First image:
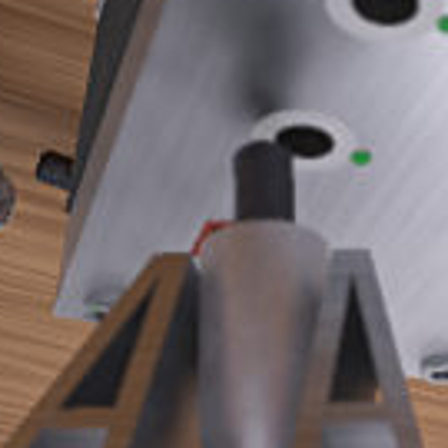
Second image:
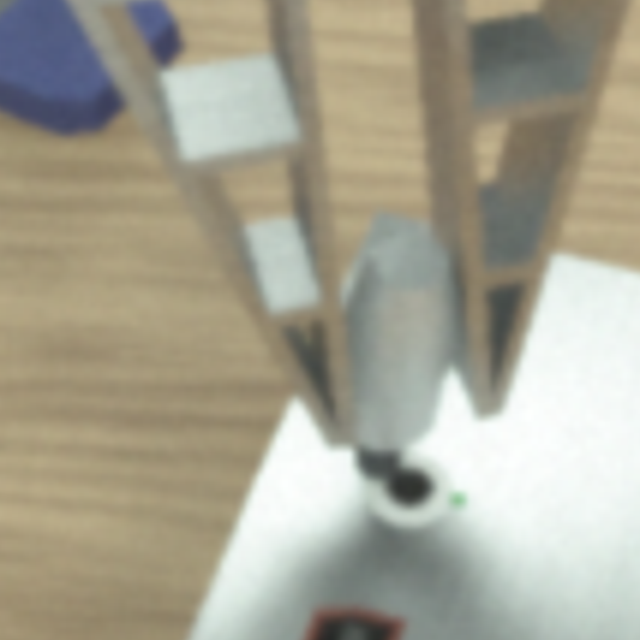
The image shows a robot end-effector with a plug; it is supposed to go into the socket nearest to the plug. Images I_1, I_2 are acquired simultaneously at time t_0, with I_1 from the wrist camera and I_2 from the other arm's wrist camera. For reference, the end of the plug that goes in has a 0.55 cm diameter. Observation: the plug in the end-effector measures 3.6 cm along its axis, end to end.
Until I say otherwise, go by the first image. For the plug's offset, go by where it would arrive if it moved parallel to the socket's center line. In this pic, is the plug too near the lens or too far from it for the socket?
Too near

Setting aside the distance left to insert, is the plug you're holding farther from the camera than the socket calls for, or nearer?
Nearer

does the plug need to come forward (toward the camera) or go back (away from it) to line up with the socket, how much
back, 1 mm

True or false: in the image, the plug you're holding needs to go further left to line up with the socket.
False

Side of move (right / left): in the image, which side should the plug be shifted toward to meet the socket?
Right

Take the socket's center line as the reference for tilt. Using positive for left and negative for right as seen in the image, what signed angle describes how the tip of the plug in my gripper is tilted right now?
5°

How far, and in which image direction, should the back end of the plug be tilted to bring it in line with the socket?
5° to the left
